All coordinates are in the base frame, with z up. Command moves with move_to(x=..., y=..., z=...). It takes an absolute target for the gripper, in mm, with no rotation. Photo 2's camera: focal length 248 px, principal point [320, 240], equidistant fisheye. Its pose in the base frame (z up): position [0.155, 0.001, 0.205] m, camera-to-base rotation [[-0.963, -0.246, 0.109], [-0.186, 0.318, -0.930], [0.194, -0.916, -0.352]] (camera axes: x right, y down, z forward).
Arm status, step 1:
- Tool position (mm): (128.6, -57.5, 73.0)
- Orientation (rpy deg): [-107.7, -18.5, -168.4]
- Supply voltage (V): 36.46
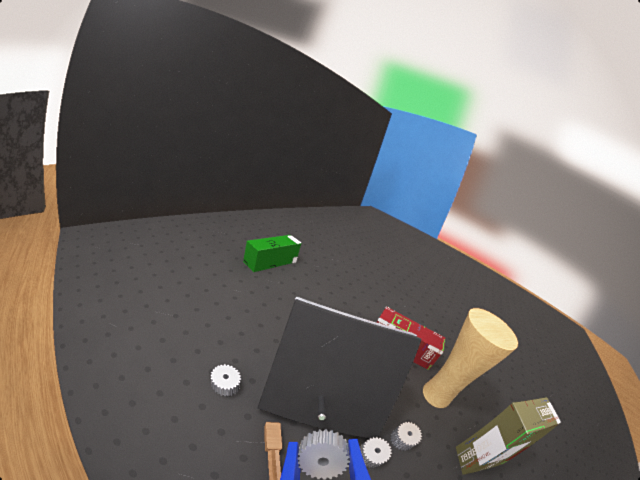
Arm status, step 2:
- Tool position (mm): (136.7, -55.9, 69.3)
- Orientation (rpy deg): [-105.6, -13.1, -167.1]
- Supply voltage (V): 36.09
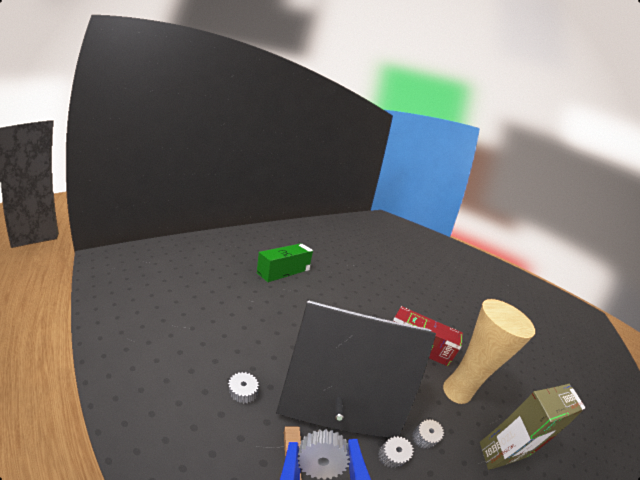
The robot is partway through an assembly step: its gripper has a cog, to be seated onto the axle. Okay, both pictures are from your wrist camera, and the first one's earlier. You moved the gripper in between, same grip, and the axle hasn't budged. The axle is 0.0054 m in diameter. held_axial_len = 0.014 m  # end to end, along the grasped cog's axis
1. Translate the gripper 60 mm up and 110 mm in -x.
move_to(x=26.7, y=-55.9, z=129.3)
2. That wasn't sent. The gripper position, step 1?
(128.6, -57.5, 73.0)
